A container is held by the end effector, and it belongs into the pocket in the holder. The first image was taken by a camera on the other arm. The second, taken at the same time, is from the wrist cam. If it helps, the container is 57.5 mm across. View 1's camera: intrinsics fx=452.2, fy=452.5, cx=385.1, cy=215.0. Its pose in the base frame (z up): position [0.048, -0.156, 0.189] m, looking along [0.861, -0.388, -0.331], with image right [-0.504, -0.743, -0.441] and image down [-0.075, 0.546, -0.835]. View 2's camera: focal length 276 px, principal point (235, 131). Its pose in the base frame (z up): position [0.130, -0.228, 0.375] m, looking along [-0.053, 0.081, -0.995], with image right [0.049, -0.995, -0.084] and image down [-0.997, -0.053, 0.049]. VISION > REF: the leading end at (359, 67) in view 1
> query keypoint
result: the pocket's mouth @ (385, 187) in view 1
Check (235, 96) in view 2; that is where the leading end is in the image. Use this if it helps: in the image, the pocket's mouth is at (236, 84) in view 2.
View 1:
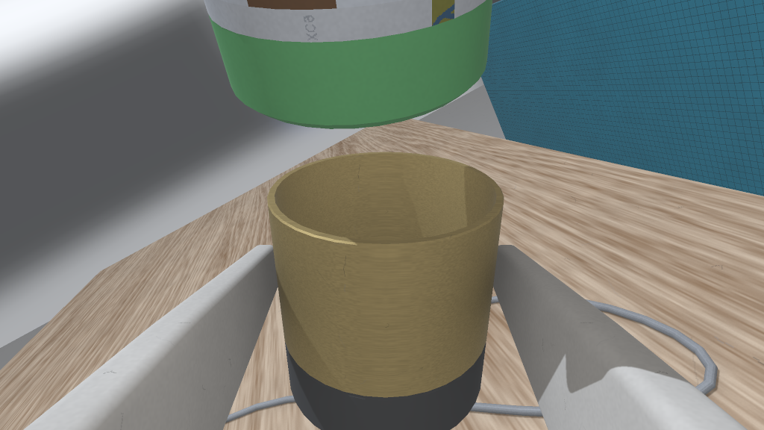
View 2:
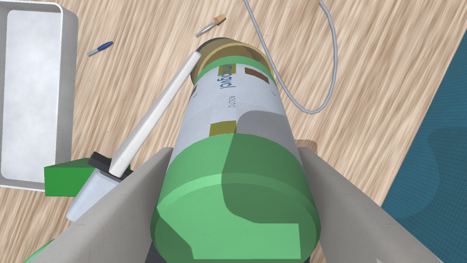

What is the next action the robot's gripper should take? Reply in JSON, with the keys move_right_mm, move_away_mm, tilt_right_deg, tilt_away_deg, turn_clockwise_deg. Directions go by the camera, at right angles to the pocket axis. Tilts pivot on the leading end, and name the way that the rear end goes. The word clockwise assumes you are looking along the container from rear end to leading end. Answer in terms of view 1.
{"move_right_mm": 6.2, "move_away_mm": 5.9, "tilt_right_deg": 4, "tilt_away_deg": 16, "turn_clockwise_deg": 0}
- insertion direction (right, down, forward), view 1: [0.00, 0.90, 0.44]
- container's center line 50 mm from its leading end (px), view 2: (235, 136)
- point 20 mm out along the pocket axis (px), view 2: (242, 90)
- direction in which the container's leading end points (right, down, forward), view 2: [0.00, -0.53, 0.85]
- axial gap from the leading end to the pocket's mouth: 32.4 mm
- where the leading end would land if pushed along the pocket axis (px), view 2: (226, 86)
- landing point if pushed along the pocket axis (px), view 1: (362, 196)

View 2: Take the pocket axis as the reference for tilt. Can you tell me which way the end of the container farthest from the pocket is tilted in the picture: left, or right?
Left

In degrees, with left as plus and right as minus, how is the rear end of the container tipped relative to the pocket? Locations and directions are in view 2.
+13°

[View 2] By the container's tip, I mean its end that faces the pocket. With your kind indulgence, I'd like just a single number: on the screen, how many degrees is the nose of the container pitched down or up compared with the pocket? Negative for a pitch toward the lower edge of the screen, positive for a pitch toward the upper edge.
+10°

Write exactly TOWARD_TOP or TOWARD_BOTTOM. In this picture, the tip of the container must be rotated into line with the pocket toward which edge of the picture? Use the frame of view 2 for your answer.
TOWARD_BOTTOM
